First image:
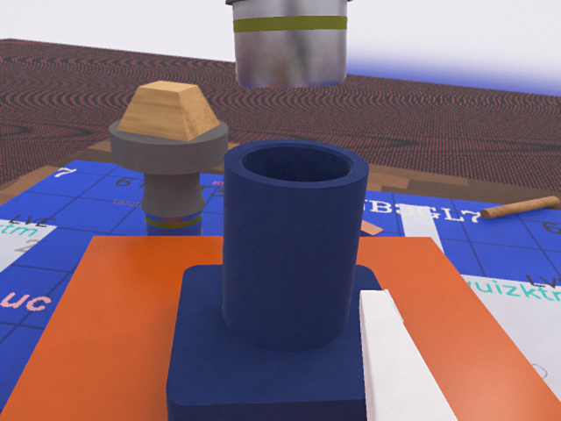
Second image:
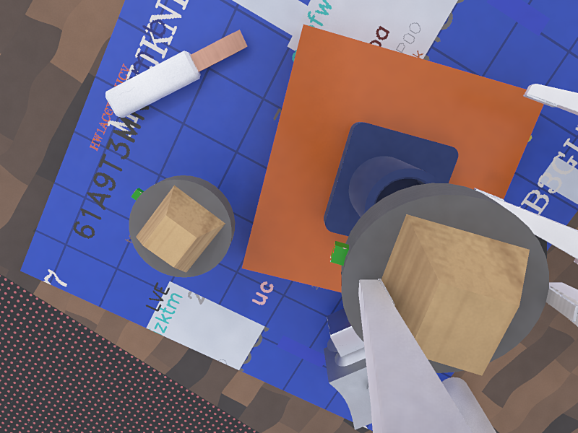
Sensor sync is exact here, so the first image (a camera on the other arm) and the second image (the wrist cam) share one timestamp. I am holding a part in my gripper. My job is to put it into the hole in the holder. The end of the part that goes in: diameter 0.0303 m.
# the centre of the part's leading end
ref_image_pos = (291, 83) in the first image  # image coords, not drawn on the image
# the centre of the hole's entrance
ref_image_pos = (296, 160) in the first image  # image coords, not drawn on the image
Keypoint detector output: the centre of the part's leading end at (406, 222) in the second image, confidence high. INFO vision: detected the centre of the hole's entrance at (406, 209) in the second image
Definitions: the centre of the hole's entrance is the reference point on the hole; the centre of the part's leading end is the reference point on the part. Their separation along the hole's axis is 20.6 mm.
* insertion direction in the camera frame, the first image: [-0.06, 0.90, 0.42]
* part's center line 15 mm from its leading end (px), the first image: (290, 25)
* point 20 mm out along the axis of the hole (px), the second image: (419, 220)
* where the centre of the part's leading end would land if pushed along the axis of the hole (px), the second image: (394, 211)
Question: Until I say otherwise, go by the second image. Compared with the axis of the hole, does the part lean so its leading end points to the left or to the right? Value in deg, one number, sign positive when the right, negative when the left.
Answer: 7
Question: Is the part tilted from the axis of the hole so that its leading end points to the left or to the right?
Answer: right
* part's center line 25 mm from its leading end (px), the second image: (416, 243)
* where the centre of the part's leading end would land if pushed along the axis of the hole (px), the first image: (286, 153)
